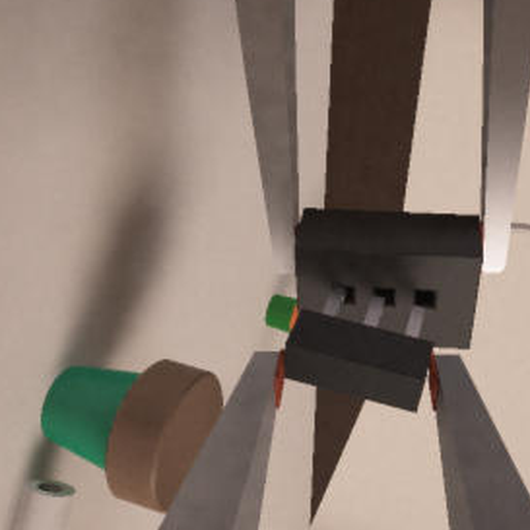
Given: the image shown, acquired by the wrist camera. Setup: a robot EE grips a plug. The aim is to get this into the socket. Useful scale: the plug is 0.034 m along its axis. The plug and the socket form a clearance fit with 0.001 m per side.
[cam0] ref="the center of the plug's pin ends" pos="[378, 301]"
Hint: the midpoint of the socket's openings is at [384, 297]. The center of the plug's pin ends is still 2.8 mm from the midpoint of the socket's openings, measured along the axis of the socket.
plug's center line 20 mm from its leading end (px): [363, 345]
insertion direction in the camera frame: [0.08, -0.65, 0.76]
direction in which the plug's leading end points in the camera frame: [0.24, -0.64, 0.73]
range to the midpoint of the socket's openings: 21.5 cm
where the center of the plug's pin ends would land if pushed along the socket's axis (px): [379, 295]

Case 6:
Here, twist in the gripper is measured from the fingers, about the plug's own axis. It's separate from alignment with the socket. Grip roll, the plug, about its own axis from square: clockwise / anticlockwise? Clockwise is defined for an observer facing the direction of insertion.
clockwise

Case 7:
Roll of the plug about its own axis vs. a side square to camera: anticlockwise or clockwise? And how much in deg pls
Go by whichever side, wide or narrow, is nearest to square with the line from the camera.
6.3° anticlockwise

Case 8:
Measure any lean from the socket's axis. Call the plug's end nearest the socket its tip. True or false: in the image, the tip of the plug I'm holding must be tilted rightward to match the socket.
False

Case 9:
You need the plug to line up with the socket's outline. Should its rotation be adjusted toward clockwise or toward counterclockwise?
It should be adjusted toward counterclockwise.

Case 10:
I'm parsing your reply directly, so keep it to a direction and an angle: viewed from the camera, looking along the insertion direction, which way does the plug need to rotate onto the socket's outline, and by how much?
counterclockwise 7.3°
